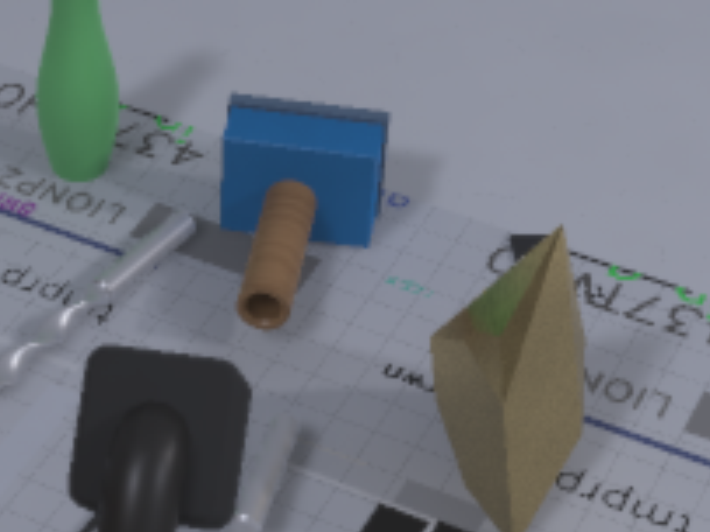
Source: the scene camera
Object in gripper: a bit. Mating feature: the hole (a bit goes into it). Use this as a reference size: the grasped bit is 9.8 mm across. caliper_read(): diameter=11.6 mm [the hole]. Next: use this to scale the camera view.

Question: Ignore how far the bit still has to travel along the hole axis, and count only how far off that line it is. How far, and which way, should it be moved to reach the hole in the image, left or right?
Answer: 15 mm left
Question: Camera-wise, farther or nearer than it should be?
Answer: Farther
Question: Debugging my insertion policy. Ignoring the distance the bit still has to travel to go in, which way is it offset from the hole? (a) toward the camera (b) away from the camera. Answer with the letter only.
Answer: b
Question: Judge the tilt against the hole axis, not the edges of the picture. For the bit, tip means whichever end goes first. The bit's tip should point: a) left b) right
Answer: a
